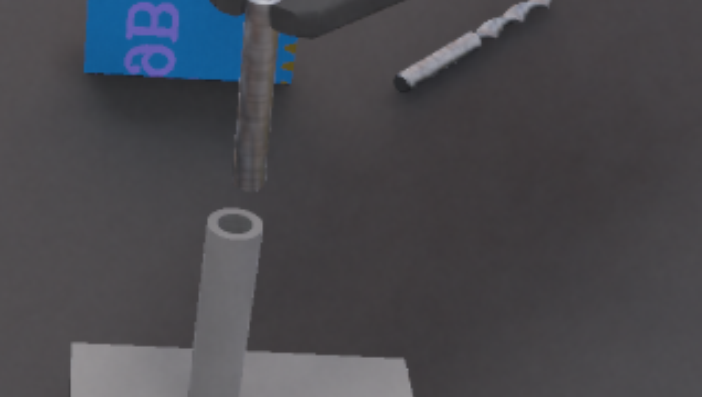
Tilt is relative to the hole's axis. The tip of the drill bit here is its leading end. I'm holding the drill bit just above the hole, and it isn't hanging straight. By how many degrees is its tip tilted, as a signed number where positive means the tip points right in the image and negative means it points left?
2°
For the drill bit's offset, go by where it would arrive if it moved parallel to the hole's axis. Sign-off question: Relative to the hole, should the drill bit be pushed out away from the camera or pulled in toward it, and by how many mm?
Out away from the camera, 3.8 mm
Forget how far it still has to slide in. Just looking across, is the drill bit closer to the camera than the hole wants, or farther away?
closer
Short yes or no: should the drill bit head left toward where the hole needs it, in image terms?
Yes
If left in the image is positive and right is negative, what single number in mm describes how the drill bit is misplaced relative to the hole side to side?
-1.3 mm
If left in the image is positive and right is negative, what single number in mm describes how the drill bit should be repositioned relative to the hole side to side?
+1.3 mm
